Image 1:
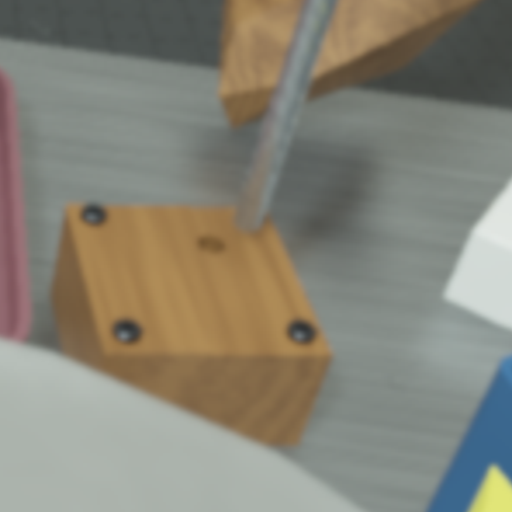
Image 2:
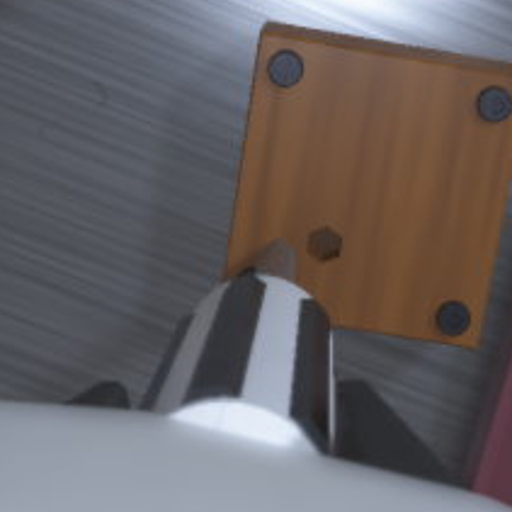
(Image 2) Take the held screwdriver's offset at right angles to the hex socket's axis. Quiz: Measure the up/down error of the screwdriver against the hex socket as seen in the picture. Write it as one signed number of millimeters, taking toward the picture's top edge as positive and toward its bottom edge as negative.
-1 mm
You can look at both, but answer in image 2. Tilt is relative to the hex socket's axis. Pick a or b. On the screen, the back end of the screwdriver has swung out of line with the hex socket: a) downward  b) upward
b
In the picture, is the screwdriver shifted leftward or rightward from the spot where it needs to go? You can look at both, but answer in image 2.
It's shifted leftward.
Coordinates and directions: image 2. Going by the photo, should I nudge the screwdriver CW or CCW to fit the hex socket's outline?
Nudge it 10.0° CW.
